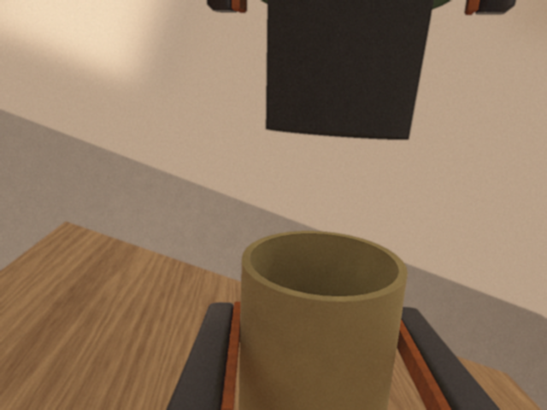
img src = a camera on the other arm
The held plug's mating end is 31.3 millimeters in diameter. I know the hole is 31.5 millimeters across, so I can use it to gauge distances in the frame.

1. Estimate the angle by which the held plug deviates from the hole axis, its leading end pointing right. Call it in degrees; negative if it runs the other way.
-1
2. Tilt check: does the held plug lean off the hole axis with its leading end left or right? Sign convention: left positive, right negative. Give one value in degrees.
1
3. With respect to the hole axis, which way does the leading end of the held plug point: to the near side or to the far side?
near side
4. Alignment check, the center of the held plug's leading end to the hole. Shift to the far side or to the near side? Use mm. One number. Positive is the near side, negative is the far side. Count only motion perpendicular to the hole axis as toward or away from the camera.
3.1
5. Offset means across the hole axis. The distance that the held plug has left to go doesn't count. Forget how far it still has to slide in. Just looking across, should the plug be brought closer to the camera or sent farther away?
closer
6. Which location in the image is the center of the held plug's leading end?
(335,134)
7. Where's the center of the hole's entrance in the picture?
(323,259)
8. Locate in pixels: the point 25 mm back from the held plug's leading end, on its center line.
(347,5)
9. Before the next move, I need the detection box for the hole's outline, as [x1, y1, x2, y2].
[250, 233, 398, 296]
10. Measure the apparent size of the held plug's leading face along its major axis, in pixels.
143 px
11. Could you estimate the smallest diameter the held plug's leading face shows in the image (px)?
6 px
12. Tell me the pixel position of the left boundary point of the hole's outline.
(251,252)
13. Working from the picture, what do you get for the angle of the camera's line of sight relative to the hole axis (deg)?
66°
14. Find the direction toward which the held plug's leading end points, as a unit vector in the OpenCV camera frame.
[-0.08, 0.99, 0.14]
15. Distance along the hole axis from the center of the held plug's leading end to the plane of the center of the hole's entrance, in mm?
26.4 mm
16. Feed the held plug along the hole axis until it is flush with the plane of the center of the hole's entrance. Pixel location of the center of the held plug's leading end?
(325,254)
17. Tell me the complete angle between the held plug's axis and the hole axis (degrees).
10°
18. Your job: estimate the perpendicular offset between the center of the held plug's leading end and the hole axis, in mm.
3.1 mm
